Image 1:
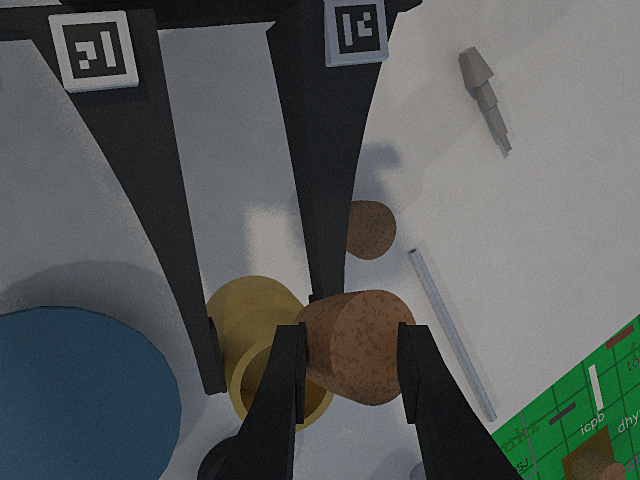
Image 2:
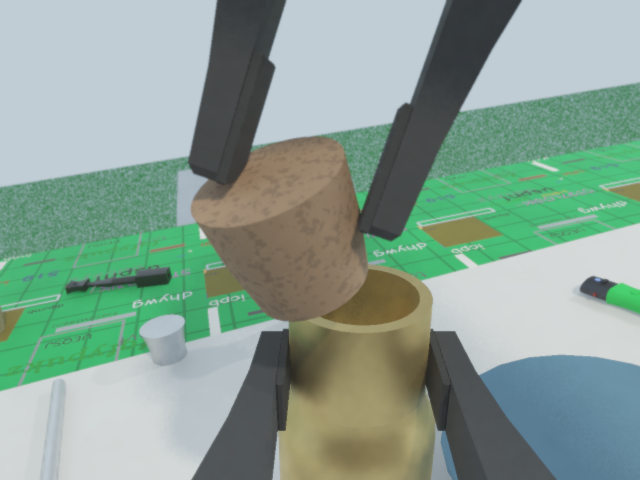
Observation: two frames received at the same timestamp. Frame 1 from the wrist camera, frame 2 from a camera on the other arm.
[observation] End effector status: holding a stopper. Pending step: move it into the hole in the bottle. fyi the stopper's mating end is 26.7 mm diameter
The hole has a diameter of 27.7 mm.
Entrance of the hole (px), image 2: (359, 294)
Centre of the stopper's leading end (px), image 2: (312, 279)
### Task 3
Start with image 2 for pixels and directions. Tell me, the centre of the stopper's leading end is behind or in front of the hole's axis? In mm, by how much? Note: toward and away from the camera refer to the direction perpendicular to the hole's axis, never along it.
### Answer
In front, 16.7 mm
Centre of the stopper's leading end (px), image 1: (323, 340)
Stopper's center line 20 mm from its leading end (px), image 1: (368, 345)
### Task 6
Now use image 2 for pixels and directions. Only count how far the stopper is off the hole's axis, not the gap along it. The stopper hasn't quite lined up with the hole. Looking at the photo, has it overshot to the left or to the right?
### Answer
It has overshot to the left.
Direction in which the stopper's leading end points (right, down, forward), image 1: [-0.57, 0.07, 0.82]
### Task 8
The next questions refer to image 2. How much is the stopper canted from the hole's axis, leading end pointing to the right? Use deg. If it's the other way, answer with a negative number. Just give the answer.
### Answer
+18
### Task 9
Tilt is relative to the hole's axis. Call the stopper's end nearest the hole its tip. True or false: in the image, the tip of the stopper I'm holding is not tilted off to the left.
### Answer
True
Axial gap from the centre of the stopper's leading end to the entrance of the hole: 12.0 mm
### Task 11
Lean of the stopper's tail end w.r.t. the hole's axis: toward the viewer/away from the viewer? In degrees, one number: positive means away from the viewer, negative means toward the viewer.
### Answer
-12
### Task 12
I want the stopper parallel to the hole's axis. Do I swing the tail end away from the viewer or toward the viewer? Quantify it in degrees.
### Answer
Away, 12°
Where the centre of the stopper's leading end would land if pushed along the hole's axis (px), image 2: (312, 332)
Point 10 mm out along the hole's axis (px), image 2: (361, 254)
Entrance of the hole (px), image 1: (285, 384)
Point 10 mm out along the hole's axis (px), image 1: (293, 399)
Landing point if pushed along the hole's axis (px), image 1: (311, 326)
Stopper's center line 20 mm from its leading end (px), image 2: (274, 195)
